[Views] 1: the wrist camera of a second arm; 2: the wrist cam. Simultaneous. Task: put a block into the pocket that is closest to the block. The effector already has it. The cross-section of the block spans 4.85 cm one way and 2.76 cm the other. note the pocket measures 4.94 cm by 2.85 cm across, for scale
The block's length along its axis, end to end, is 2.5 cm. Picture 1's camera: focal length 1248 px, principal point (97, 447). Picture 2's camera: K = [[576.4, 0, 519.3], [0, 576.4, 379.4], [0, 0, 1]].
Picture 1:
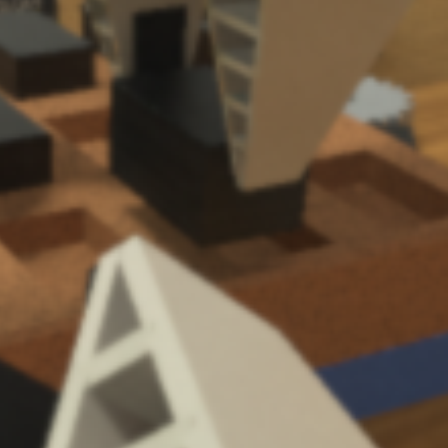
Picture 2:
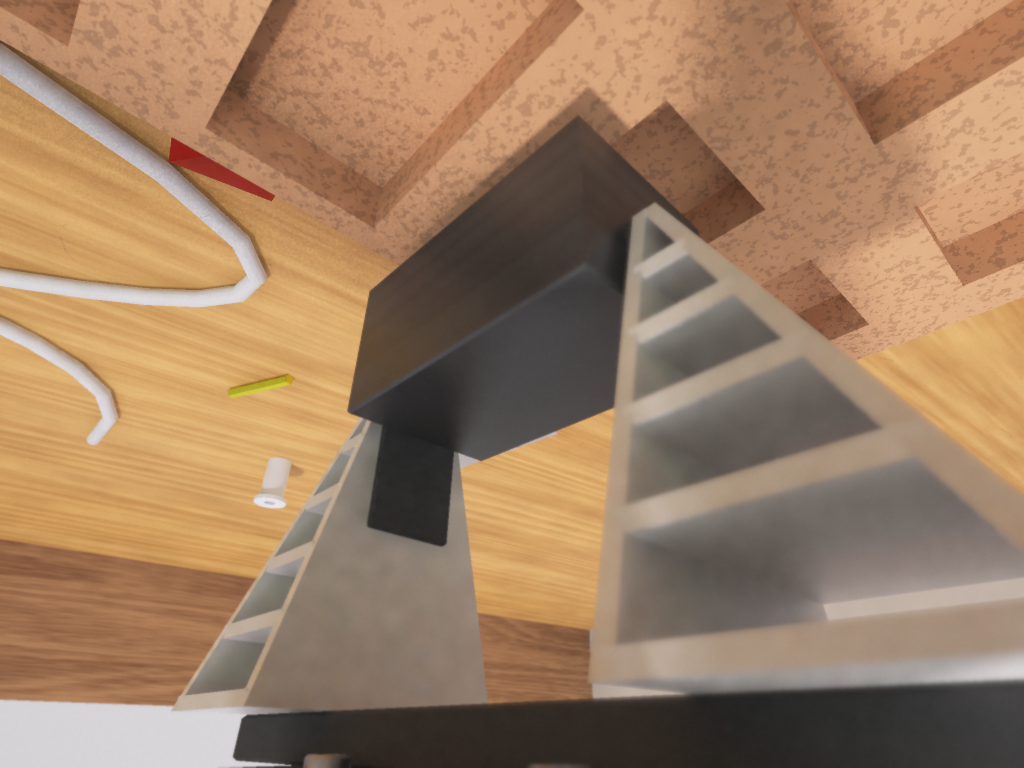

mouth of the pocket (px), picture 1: (234, 218)
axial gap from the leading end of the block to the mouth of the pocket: 9.4 mm
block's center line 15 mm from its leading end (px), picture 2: (520, 336)
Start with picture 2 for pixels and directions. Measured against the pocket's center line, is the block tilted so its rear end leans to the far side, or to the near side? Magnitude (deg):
far side, 2°
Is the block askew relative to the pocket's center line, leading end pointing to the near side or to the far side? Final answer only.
near side
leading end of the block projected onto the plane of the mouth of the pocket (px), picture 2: (522, 220)
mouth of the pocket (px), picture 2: (597, 244)
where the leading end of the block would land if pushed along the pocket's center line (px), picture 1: (199, 235)
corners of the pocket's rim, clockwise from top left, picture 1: (140, 194), (231, 176), (336, 243), (238, 266)
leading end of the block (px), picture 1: (200, 200)
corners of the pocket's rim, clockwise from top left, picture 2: (451, 274), (666, 100), (765, 209), (554, 334)
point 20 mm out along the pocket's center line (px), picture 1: (239, 142)
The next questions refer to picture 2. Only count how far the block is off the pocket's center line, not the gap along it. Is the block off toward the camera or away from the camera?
toward the camera
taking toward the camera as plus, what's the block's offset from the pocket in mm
+6.6 mm
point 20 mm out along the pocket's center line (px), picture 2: (604, 333)
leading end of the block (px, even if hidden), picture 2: (521, 260)
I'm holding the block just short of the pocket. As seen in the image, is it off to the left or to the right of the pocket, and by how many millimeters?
To the left, 13.1 mm
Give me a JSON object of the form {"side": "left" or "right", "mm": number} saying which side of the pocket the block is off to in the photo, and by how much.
{"side": "left", "mm": 13.1}
